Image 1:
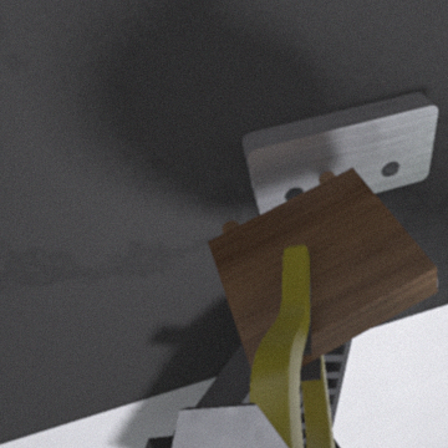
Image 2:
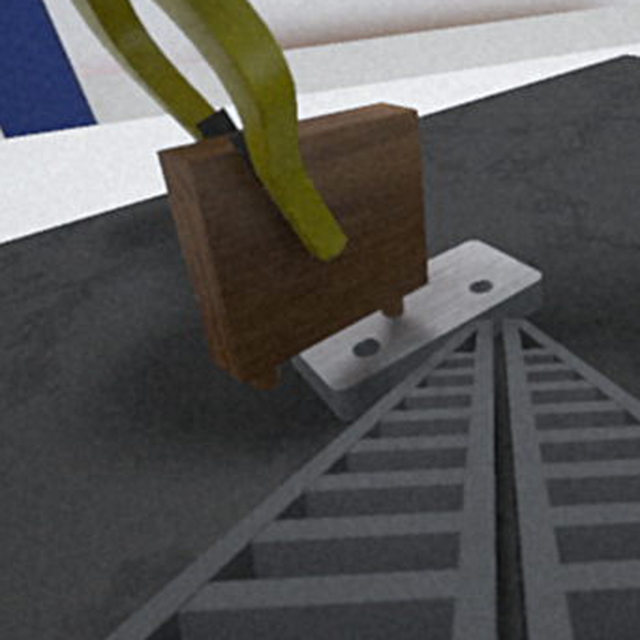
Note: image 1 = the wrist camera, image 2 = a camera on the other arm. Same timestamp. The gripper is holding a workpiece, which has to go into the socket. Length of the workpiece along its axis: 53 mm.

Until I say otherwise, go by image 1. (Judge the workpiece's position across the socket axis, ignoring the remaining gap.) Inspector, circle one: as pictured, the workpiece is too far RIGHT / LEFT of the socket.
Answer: Left
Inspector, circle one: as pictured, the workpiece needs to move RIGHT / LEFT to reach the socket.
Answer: Right
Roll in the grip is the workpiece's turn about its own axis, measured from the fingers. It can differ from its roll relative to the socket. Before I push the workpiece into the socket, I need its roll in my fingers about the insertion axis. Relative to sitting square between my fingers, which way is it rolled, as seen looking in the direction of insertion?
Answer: Counterclockwise
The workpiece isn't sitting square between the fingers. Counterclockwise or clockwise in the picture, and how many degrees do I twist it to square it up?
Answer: Clockwise, 5°
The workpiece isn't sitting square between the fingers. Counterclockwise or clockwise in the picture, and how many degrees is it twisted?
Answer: Counterclockwise, 5°
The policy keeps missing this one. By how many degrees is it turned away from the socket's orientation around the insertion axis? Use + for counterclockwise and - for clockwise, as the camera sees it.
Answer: 11°
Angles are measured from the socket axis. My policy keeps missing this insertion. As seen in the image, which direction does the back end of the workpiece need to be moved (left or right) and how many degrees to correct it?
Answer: Left, 6 degrees
